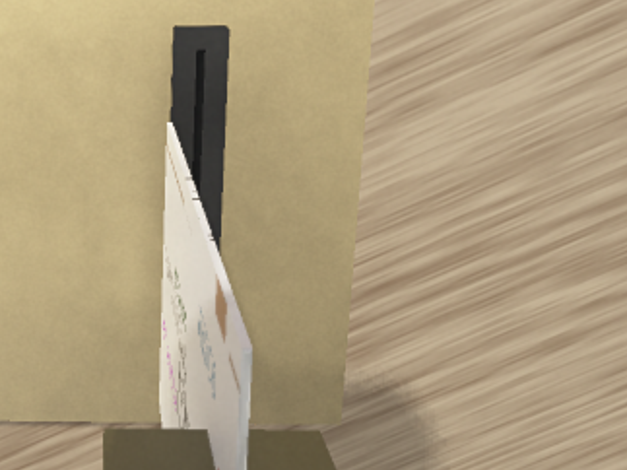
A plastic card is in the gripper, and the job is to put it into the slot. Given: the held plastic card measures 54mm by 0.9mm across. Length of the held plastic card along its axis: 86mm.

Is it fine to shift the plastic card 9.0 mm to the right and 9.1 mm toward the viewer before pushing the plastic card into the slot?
Yes. It's already straight, so go ahead.
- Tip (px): (165, 266)
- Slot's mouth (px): (195, 192)
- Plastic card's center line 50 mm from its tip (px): (192, 412)
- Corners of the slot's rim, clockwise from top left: (196, 53), (205, 53), (195, 321), (186, 321)
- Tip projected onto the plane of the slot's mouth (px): (161, 247)
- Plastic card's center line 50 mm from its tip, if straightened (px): (192, 412)
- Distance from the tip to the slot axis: 12.8 mm
